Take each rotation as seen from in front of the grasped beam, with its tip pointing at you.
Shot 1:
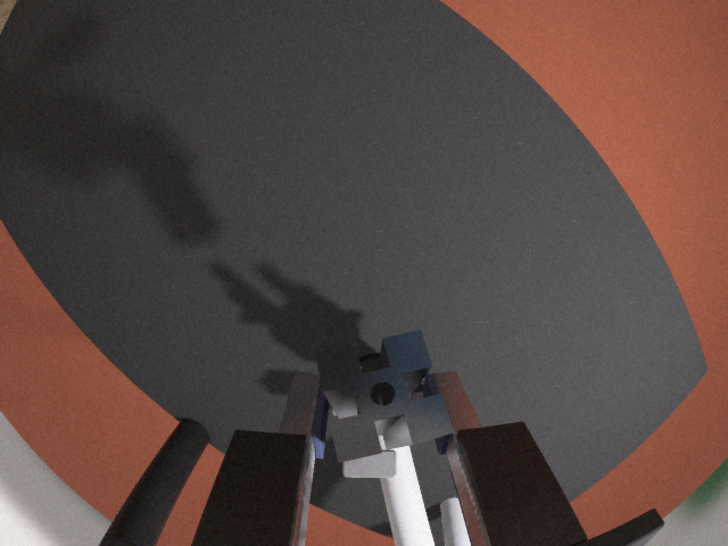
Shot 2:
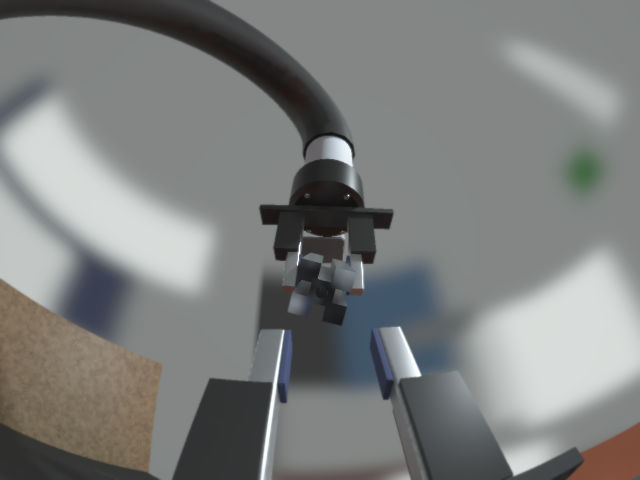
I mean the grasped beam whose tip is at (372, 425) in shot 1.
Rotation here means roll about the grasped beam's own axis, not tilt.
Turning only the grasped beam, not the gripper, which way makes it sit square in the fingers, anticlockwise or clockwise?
anticlockwise
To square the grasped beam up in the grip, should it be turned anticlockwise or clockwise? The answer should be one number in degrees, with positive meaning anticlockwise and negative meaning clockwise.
13
